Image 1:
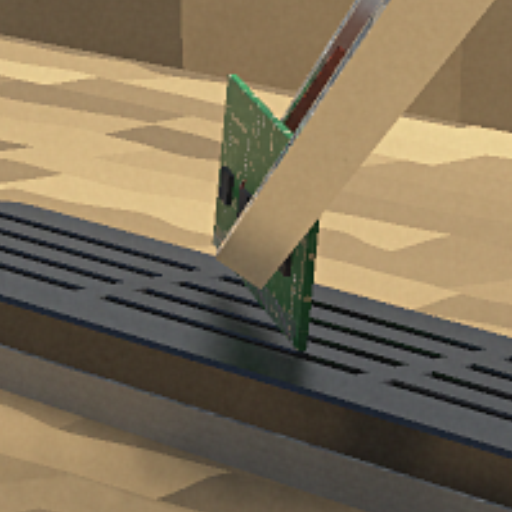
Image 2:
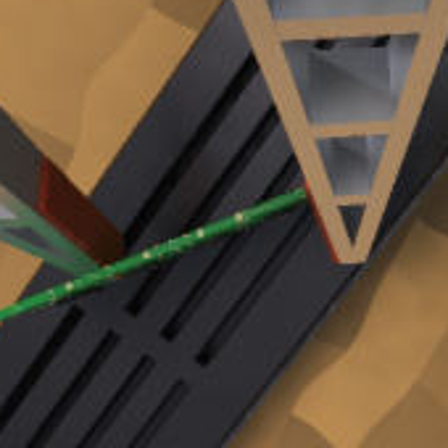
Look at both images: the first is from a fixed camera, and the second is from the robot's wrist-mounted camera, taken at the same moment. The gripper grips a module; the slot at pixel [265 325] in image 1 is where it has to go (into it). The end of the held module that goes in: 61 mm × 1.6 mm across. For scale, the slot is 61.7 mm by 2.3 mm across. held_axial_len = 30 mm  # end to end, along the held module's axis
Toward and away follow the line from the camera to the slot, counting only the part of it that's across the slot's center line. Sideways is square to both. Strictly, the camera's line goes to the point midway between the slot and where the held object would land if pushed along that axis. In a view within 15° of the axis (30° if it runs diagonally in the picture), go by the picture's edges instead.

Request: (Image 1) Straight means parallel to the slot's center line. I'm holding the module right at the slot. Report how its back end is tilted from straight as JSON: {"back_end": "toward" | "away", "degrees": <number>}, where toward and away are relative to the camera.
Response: {"back_end": "toward", "degrees": 3}
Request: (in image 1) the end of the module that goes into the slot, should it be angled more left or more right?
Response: right
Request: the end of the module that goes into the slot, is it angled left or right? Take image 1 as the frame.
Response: left
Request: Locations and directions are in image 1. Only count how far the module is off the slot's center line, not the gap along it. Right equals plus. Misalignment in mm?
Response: -1.6 mm
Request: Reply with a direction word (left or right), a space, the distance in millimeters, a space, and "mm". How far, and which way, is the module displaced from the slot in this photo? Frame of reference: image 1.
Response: left 1.6 mm
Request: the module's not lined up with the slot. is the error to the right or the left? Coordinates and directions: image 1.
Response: to the left
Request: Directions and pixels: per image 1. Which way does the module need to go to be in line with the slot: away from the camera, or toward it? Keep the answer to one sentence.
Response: It needs to go toward the camera.
